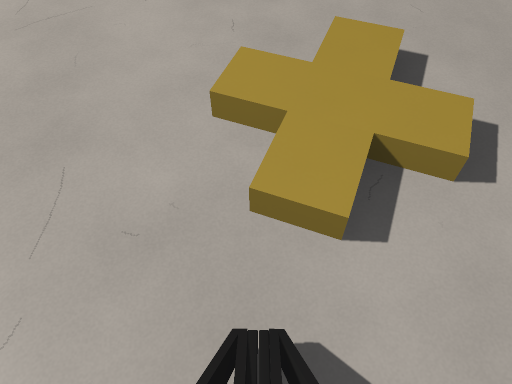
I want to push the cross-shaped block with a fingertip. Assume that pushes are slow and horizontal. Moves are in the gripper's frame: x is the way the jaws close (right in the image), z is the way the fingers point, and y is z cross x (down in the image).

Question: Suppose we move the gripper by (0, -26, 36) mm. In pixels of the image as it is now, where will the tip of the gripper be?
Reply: (260, 175)

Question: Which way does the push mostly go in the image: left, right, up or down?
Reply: up

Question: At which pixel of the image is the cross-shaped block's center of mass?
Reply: (337, 107)

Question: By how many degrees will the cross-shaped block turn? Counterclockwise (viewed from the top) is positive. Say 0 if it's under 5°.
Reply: -7

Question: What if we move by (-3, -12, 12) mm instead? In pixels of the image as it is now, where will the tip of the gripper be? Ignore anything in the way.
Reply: (244, 261)

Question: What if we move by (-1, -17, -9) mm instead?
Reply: (255, 289)
